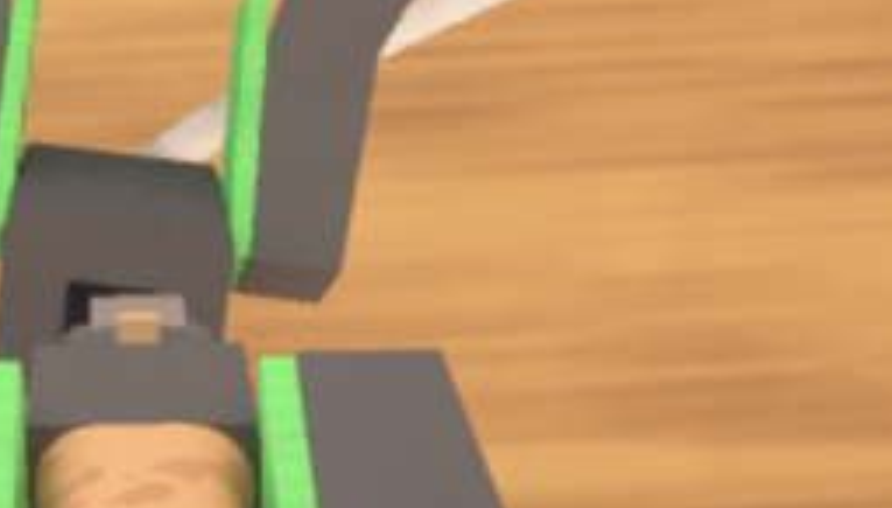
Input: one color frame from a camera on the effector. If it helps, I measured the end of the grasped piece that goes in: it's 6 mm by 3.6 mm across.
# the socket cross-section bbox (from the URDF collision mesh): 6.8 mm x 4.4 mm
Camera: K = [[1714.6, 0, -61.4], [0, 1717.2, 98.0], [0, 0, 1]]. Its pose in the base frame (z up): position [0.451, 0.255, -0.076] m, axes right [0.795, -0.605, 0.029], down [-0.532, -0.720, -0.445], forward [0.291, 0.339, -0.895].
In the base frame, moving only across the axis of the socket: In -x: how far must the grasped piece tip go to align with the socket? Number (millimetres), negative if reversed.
3.4

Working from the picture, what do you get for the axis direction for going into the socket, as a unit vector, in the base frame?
[0.46, 0.40, -0.79]

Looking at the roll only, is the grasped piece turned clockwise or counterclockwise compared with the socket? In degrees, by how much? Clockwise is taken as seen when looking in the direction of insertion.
counterclockwise, 9°

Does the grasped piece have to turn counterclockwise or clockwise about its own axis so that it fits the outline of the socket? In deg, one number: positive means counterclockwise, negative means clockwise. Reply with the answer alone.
-9

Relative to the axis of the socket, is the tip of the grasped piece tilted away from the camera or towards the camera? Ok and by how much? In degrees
0°

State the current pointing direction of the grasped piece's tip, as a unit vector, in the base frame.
[0.46, 0.40, -0.79]

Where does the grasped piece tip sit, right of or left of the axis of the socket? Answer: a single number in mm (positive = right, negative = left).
2.0

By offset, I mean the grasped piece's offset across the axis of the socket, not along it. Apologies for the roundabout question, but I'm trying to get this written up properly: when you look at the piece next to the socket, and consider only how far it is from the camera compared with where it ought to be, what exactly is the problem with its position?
It's too close to the camera

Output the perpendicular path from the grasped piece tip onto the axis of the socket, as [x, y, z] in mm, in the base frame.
[-3.4, -1.5, -2.8]
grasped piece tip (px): (137, 306)
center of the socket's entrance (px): (109, 314)
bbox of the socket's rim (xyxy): [61, 280, 158, 348]
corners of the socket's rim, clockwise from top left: (67, 280), (158, 292), (150, 348), (61, 336)
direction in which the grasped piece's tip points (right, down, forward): [0.10, -0.18, 0.98]

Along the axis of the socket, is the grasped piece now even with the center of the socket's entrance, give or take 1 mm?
no
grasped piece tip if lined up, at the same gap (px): (108, 365)
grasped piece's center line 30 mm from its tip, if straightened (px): (143, 483)
